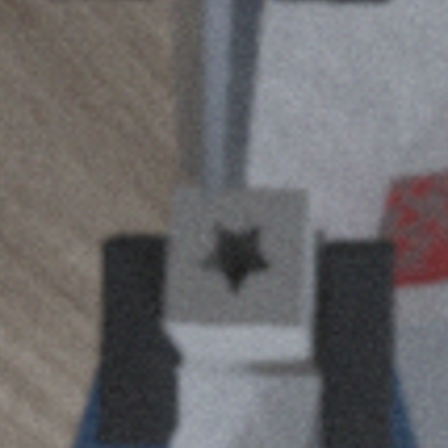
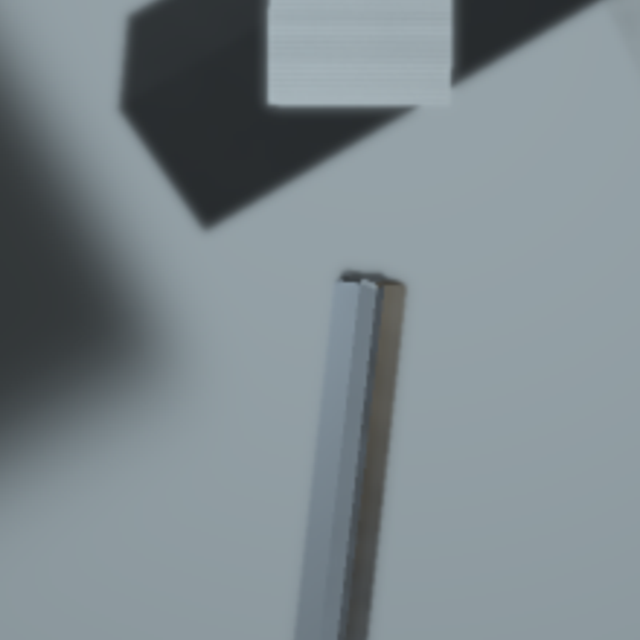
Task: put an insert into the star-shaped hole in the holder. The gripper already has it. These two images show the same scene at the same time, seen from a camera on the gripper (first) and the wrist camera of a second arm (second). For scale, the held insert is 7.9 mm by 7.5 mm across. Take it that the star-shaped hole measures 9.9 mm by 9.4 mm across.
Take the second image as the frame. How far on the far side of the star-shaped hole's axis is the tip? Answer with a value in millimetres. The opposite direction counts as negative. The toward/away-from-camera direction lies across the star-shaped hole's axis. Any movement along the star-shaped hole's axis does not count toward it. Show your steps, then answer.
The second image: tip at (369, 276), star-shaped hole at (359, 101)
The first image: tip at (214, 173), star-shaped hole at (236, 255)
Let g be the gap along the axis, d the offset away from the second image's camera, and s the offset to the right in the second image
s ≈ 1.1 mm
In the second image it looks 18.3 mm out along the axis: 1.0 g - 0.05 d = 18.3
In the first image it looks 9.6 mm out along the axis: 0.25 g + 0.9 d + 0.37 s = 9.6
Solving: g = 18.6 mm, d = 5.1 mm
=> 5.1

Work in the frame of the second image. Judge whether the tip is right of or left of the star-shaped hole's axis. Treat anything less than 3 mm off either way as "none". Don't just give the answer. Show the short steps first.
Tip at (369, 276), star-shaped hole at (359, 101)
Gap along the axis ≈ 18.6 mm
Pushed straight in, it lands at (370, 99)
Its miss has a component of 11.0 px right
Scale that way ≈ 9.62 px/mm
Offset = 11.0 / 9.62 = 1.1 mm
=> none

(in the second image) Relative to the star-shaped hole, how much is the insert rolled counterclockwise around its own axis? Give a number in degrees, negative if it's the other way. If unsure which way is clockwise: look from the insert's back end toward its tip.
-10

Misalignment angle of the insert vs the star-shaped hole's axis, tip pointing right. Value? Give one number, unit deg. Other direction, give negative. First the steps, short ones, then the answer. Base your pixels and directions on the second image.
Tip at (369, 276)
30 mm back along its center line: (336, 565)
If it were straight, that would be at (367, 567)
The difference has a component of 30.9 px left
At about 9.61 px/mm, that's 30.9 / 9.61 = 3.2 mm
Its back end leans asin(3.2 / 30) = 6° that way, so its tip points right
=> 6
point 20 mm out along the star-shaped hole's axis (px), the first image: (221, 213)
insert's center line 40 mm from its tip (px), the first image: (218, 48)
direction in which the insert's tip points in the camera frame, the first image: [-0.03, 0.38, 0.92]
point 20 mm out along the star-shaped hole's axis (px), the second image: (358, 300)
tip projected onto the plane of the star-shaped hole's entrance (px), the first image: (229, 215)

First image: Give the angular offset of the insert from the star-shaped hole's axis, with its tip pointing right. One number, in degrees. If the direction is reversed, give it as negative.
-6
